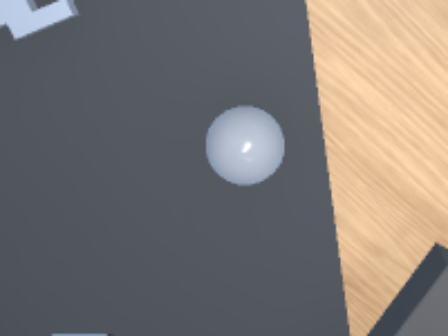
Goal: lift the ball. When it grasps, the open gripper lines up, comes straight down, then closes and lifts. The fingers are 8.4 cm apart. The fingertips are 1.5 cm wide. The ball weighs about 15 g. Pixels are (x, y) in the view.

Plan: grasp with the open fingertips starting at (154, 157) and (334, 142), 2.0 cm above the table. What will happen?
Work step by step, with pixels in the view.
Way in: clear.
The fingers overlap it by 1.6 cm from their tips.
Width at the pads: 3.5 cm
Once gripped, the pads press on it about 10° from head-on.
Weight: about 15 g
Center of mass: (245, 145), 0.1 cm horizontally from the middle of where it's gripped
The pads can hold that.
Answer: It's held firmly, and lifts cleanly.
